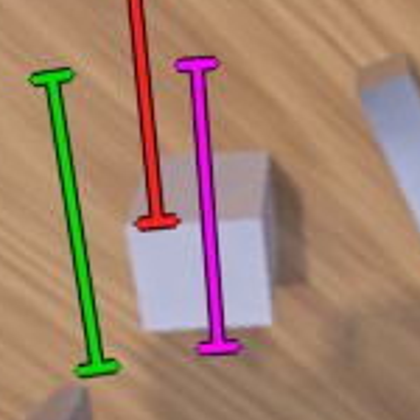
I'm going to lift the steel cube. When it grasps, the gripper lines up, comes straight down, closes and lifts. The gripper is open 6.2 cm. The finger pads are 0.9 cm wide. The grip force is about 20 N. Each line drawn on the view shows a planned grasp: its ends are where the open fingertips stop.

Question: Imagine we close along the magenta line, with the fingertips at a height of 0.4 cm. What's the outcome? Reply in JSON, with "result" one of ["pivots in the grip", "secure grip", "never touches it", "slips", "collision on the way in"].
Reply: {"result": "secure grip"}
